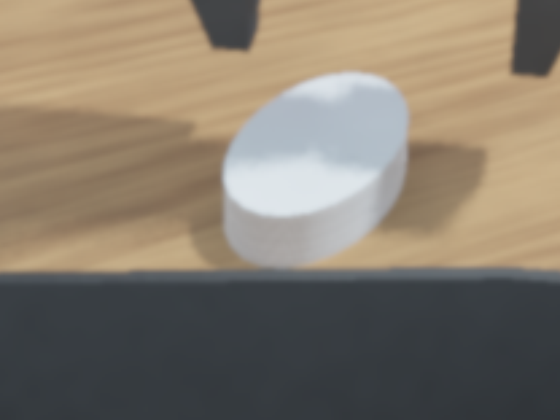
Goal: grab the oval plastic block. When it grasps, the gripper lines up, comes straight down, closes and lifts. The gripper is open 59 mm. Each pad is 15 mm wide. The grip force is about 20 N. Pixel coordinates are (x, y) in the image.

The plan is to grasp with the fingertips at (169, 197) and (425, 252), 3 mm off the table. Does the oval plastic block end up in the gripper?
Yes
